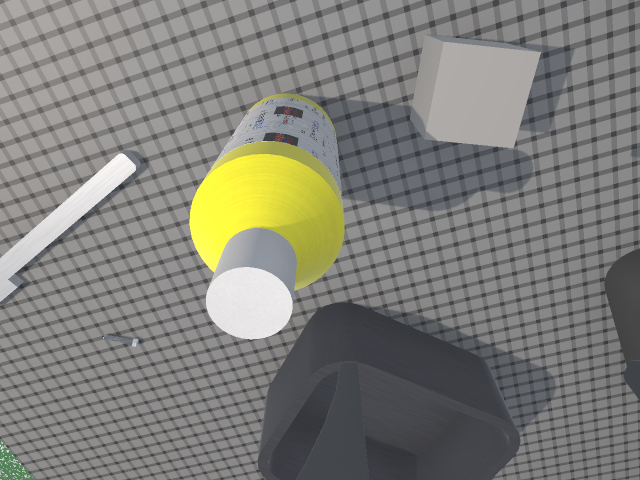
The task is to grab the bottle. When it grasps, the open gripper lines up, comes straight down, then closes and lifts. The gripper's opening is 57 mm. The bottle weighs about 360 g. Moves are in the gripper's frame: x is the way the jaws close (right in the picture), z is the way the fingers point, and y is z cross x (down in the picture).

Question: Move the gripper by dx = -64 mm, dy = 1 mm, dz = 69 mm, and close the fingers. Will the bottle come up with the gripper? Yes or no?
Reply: No

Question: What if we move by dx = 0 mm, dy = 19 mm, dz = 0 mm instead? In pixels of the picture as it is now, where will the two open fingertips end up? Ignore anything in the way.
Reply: (355, 432) and (603, 431)

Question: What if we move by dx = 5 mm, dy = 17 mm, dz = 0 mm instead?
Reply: (379, 425) and (630, 424)

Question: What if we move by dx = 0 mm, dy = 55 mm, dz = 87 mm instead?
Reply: (341, 327) and (476, 326)

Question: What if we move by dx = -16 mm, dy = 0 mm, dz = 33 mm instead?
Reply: (290, 287) and (499, 286)

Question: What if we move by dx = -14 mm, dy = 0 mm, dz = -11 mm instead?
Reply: (289, 408) and (584, 407)

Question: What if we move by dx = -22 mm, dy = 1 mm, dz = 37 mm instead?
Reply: (271, 281) and (472, 280)
